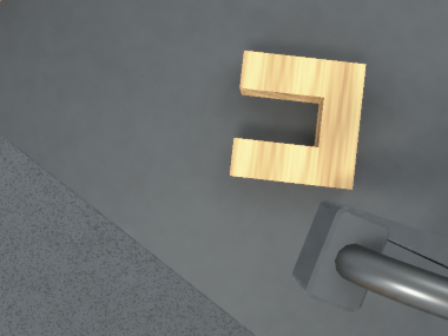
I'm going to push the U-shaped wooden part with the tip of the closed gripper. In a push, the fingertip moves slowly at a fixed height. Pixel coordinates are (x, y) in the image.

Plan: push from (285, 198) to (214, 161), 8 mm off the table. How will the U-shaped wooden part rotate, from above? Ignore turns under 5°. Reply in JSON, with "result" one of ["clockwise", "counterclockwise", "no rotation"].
{"result": "clockwise"}
